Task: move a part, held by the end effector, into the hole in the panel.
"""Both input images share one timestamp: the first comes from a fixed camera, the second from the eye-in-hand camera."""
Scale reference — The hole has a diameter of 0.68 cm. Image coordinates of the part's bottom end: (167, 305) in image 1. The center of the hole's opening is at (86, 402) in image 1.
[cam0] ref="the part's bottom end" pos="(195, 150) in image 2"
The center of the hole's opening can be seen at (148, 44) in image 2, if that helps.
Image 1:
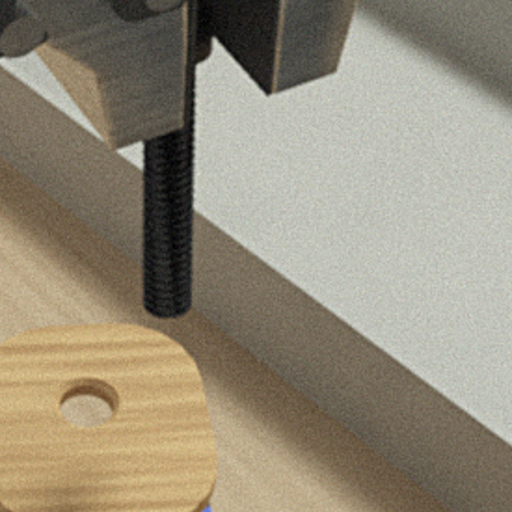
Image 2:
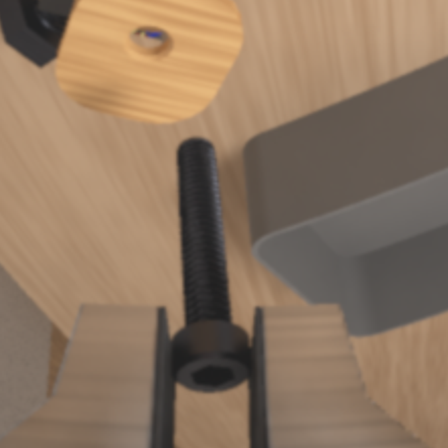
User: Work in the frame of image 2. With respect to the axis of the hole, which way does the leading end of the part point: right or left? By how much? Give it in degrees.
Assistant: 1 degree left
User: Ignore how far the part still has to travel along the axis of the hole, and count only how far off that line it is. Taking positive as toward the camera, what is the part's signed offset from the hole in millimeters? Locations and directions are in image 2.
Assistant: -4.4 mm
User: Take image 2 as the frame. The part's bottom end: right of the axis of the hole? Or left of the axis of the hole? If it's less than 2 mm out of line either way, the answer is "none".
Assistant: right
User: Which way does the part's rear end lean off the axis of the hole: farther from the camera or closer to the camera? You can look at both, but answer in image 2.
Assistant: closer
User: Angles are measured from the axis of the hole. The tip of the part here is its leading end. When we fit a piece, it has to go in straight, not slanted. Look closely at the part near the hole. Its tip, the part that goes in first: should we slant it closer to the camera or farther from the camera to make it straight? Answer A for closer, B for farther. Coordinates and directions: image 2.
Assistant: A
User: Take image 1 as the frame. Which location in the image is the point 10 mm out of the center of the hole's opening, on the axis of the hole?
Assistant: (91, 346)
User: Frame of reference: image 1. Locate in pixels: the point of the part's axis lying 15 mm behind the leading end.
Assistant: (168, 198)
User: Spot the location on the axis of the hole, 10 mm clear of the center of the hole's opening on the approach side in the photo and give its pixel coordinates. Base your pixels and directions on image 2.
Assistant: (147, 89)
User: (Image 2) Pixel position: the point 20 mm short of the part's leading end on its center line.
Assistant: (203, 251)
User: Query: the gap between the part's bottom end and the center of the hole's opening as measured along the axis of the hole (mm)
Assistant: 18.5
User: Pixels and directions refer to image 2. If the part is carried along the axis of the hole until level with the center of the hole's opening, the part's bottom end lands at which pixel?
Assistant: (192, 62)
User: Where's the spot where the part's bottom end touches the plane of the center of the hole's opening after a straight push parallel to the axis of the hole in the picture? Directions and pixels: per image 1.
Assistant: (155, 409)
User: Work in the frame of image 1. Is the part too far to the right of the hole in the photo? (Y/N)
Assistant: Y
